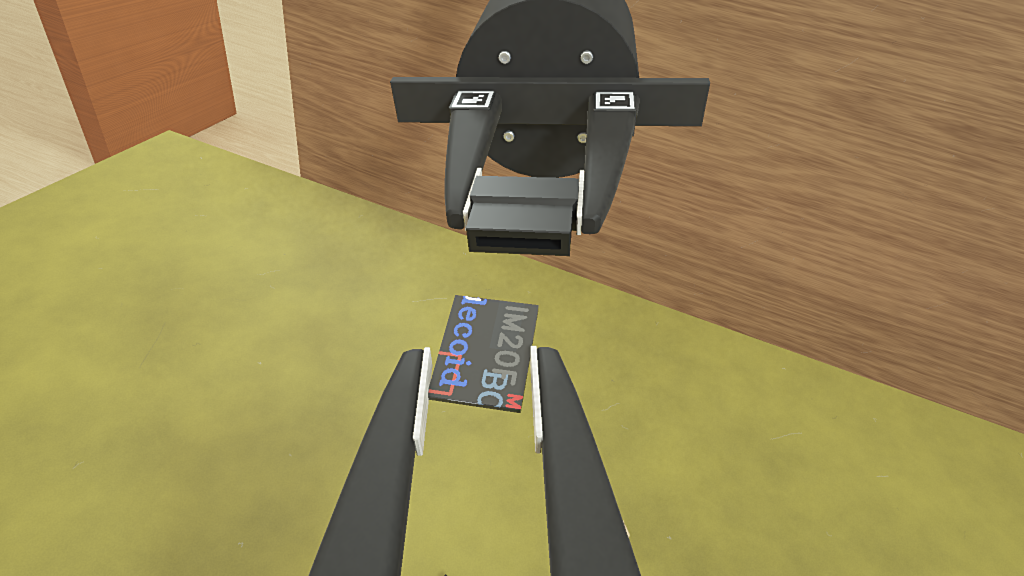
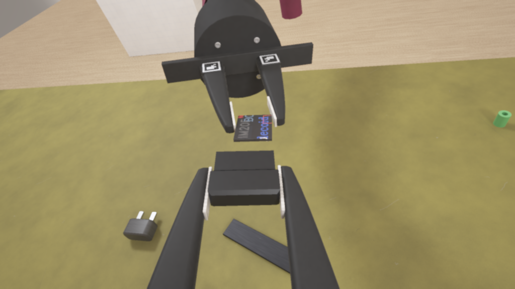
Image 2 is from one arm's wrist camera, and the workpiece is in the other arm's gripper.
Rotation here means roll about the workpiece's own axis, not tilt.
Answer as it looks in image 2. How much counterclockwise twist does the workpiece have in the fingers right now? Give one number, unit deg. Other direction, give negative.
-2
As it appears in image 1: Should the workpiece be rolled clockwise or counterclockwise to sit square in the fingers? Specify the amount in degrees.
clockwise, 2°
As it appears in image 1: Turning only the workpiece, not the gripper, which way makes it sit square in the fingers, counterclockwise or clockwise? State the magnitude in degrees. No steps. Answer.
clockwise, 2°
